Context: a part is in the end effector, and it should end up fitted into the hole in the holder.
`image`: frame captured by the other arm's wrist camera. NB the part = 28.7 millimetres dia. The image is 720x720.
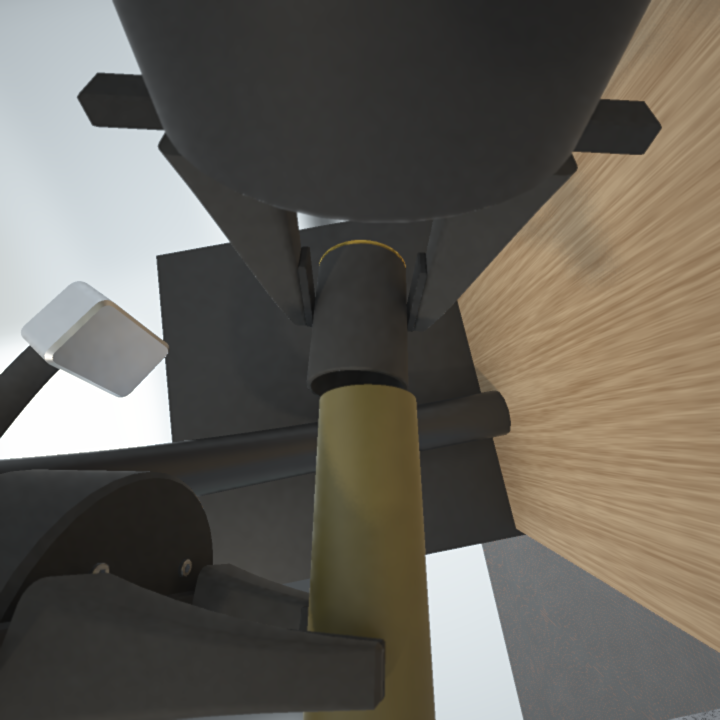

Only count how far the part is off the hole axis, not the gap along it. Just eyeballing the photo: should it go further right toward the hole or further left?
It should go further left.

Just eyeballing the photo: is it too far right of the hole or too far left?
It's too far right.

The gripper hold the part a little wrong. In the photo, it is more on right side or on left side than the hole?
Right side

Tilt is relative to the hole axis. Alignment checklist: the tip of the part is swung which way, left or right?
left

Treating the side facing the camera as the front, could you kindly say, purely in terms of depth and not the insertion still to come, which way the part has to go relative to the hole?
Toward the back
